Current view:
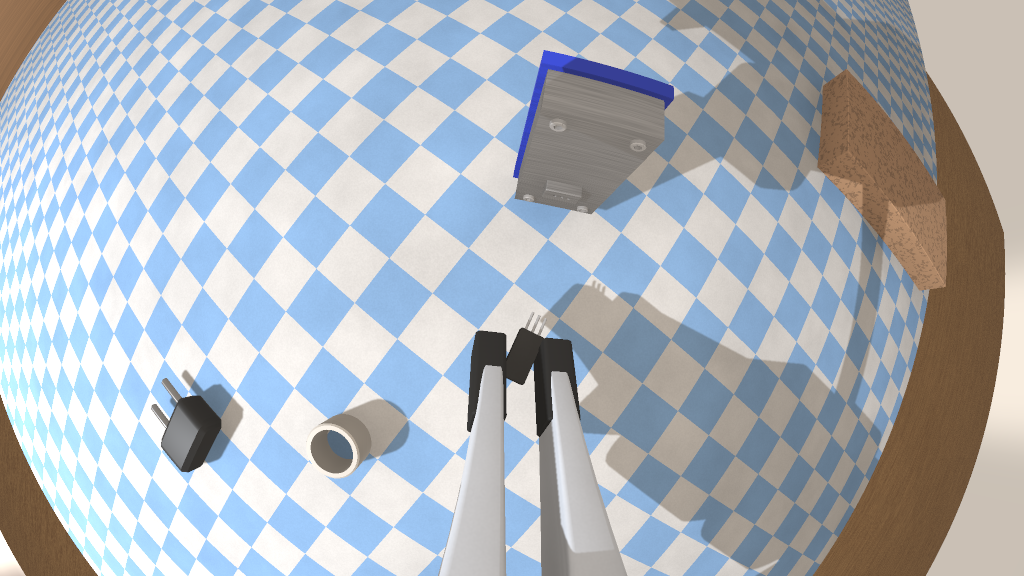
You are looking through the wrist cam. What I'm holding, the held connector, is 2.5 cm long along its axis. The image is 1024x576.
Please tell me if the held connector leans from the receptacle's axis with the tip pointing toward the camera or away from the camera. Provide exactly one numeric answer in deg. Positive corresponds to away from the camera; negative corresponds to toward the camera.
14
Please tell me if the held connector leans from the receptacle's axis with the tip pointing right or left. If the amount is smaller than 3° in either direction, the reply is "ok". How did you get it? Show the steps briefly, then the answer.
Tip at (539, 315)
20 mm back along its center line: (516, 367)
If it were straight, that would be at (530, 371)
The difference has a component of 13.7 px left
At about 2.9 px/mm, that's 13.7 / 2.9 = 4.7 mm
Its rear end leans asin(4.7 / 20) = 14° that way, so its tip points right
So: right
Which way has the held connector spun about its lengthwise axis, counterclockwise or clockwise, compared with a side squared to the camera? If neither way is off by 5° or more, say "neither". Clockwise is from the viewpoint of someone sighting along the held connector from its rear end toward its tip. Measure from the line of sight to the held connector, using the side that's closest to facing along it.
clockwise
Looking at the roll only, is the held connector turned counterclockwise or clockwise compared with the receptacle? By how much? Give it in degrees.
clockwise, 4°
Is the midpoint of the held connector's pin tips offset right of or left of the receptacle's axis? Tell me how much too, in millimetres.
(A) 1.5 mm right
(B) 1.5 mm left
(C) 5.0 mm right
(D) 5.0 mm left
B
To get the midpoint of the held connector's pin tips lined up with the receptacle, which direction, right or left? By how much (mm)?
right, 1.5 mm
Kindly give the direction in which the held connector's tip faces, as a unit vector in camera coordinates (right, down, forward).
[0.40, -0.85, 0.33]
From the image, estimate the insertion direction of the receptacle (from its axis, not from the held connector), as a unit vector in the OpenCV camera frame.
[0.16, -0.98, 0.12]
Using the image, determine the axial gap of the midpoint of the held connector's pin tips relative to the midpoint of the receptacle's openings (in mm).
44.0 mm
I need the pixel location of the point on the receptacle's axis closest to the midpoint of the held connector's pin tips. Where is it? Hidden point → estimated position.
(543, 315)
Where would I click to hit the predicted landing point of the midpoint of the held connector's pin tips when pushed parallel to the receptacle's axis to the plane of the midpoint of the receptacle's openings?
(557, 199)
